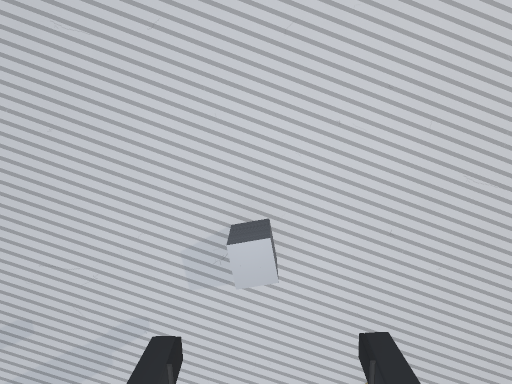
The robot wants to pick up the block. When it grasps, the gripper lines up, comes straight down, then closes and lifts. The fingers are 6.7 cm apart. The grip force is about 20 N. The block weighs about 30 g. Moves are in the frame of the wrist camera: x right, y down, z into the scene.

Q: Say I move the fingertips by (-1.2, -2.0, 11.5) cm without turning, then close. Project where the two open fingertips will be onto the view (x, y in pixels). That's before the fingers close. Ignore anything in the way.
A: (196, 251) and (295, 249)

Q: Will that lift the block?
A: Yes.

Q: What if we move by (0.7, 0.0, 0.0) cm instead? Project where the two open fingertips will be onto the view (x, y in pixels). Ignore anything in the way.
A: (199, 347) and (375, 344)

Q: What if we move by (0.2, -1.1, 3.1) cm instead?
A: (198, 298) and (344, 295)

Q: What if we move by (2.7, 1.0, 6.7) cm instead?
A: (253, 317) and (375, 315)

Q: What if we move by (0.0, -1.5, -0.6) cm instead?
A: (179, 313) and (362, 310)

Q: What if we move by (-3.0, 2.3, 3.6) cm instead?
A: (133, 366) and (275, 364)

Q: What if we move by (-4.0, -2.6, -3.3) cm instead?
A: (28, 304) and (252, 299)

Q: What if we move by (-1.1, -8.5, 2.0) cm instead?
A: (165, 132) and (321, 127)
